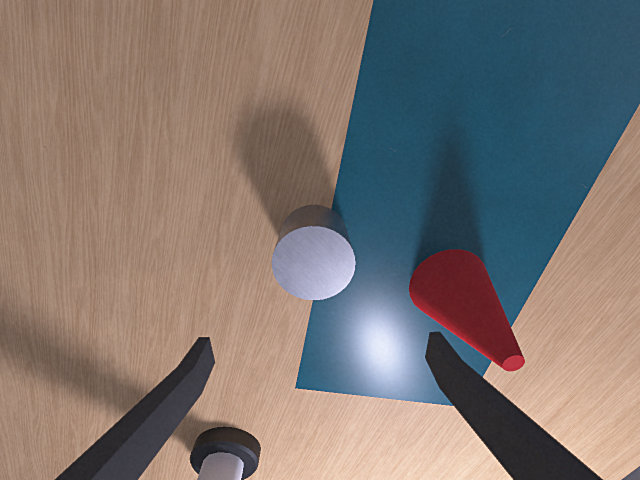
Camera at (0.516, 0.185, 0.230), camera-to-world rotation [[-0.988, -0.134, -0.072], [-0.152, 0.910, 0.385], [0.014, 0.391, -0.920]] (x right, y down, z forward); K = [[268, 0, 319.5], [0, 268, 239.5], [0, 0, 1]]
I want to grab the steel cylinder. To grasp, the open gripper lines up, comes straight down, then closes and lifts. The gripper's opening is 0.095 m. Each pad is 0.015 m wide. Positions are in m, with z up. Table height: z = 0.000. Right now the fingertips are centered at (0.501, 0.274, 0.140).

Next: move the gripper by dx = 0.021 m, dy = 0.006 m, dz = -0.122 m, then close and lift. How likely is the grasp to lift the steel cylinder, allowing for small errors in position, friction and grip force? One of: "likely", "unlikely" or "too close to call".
too close to call
